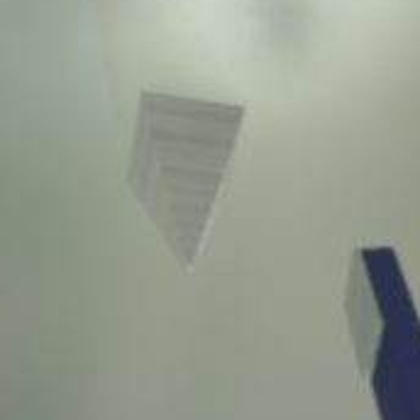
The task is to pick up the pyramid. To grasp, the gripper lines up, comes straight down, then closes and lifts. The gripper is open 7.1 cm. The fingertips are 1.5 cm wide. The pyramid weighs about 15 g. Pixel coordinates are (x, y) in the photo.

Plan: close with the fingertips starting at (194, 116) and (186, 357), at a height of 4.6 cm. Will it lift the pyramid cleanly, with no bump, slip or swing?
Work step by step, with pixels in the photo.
Way in: clear.
The fingers overlap it by 0.9 cm from their tips.
Width at the pads: 0.6 cm
Once gripped, the pads press on it about 15° from head-on.
Weight: about 15 g
Center of mass: (185, 172), 0.0 cm horizontally from the middle of where it's gripped
The pads can hold that.
Answer: Yes.
